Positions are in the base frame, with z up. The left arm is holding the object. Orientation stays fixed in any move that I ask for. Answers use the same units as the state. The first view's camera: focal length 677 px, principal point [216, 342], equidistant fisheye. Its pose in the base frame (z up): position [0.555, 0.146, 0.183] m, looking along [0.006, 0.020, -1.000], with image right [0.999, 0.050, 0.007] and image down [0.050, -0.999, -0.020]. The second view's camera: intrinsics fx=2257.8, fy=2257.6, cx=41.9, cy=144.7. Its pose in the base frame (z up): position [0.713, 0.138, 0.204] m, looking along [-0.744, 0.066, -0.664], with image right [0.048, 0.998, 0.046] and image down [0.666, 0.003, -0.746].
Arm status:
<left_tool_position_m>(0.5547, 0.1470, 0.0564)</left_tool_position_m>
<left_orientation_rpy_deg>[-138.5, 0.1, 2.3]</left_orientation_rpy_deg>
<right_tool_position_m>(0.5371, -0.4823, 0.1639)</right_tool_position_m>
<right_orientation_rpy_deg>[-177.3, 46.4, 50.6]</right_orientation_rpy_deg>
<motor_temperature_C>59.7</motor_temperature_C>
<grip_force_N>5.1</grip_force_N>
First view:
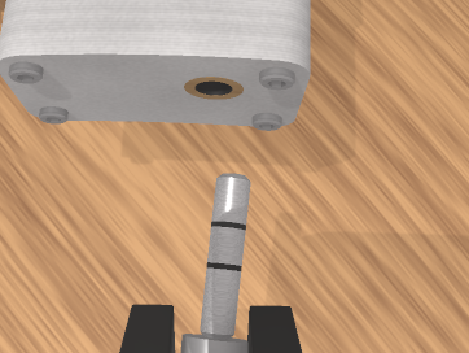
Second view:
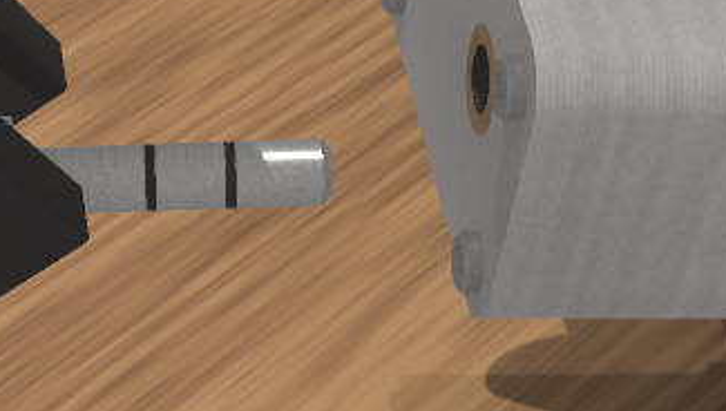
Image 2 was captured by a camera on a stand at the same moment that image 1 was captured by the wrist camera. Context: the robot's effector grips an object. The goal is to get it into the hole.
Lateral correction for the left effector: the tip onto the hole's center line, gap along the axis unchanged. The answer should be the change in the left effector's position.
(-0.0045, 0.0000, 0.0078)
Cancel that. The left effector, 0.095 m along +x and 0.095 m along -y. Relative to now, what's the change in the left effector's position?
(0.0950, -0.0950, 0.0000)
